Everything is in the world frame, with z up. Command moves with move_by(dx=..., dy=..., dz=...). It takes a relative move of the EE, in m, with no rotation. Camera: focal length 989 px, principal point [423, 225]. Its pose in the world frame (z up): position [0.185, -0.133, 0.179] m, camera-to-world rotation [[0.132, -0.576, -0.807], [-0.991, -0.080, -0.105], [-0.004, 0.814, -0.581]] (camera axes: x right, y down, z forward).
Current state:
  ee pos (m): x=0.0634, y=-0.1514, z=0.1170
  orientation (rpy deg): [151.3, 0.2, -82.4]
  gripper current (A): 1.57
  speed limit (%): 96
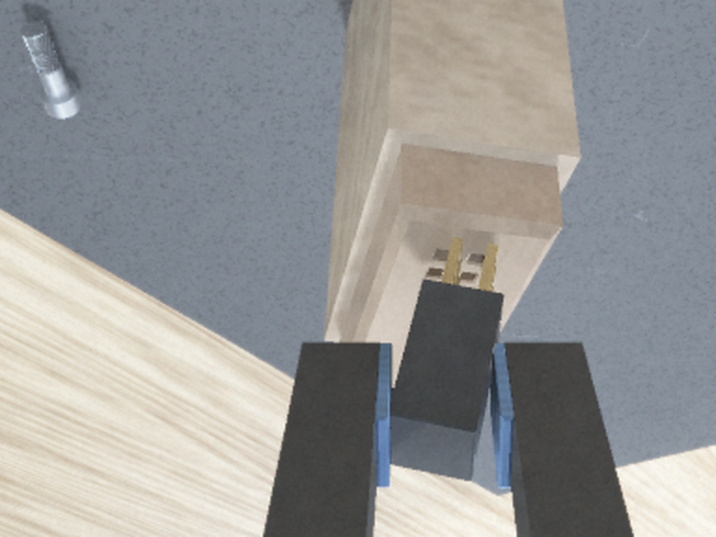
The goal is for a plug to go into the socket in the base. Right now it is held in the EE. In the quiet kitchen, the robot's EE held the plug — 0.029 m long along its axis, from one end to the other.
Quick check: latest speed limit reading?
96%

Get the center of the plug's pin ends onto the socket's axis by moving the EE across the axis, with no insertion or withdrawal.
move_by(dx=-0.0063, dy=0.0023, dz=0.0000)
